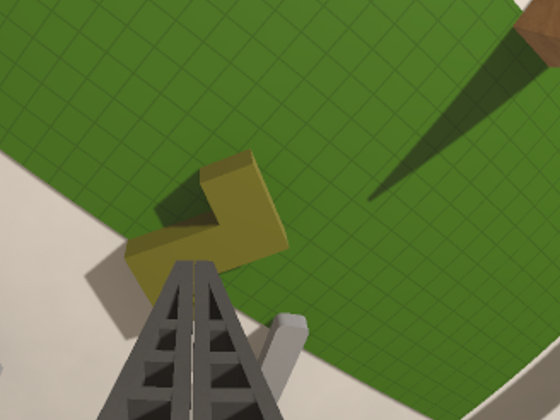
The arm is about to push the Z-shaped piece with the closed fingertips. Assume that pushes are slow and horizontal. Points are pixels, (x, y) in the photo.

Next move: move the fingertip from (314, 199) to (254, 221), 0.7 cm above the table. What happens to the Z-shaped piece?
It slides along with almost no turn.
